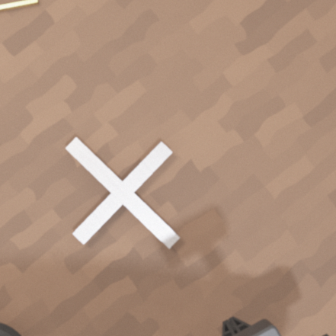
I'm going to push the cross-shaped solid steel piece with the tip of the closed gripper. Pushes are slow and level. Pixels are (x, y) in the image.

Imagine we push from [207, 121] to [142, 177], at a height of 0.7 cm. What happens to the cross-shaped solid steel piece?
It slides along with almost no turn.
